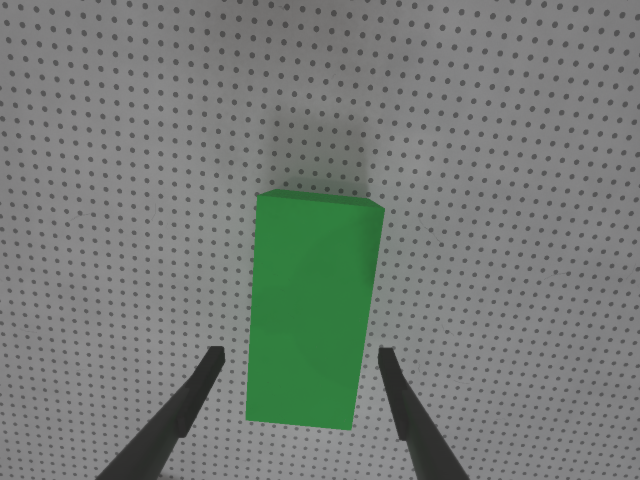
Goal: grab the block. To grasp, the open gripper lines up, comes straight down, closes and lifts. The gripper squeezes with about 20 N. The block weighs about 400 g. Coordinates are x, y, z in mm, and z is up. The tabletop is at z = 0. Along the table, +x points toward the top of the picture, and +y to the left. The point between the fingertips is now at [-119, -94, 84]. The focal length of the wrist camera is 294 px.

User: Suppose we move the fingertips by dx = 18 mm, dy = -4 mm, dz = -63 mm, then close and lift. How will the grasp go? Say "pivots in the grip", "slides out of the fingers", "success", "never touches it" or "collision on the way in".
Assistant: success
